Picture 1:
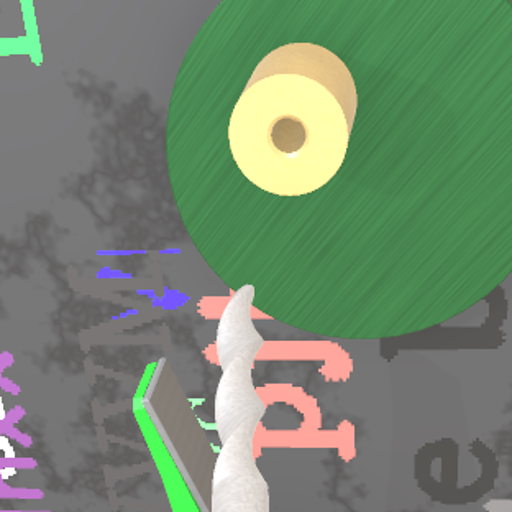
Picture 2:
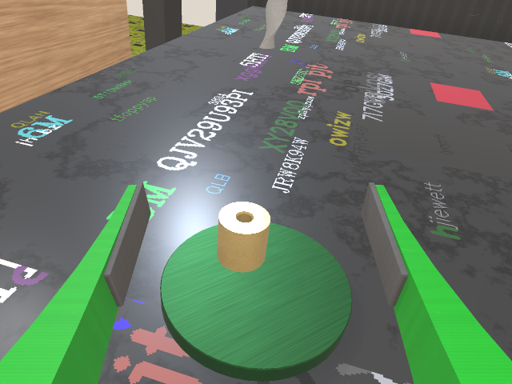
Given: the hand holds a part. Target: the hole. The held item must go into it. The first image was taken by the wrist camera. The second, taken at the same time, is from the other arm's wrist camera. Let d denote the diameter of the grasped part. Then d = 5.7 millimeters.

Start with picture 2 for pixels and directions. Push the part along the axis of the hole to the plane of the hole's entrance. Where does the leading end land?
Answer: (249,218)

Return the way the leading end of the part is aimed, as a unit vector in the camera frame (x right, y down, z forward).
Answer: [-0.22, 0.74, 0.64]

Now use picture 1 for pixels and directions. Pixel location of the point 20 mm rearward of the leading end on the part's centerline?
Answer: (240,390)

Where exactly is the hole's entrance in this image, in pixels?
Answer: (287,136)

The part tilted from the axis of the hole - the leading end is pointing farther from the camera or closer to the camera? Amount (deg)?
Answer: 0.3° closer

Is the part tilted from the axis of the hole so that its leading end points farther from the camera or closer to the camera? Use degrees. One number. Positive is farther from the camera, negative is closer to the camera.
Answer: -0.3

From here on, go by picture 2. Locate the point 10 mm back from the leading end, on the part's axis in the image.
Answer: (275,11)

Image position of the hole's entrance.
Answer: (244,216)

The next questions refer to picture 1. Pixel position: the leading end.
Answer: (240,302)

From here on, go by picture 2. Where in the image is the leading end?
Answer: (267,47)

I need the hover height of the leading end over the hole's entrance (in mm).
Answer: 63.7

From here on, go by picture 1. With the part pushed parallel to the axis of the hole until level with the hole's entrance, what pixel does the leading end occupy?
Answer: (299,138)

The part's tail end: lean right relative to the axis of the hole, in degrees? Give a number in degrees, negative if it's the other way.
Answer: 9.6

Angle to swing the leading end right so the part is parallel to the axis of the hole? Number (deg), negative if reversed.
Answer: 9.6

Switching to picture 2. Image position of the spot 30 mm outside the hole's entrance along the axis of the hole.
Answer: (251,148)

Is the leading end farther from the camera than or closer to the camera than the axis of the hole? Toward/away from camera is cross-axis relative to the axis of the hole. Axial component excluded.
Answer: closer
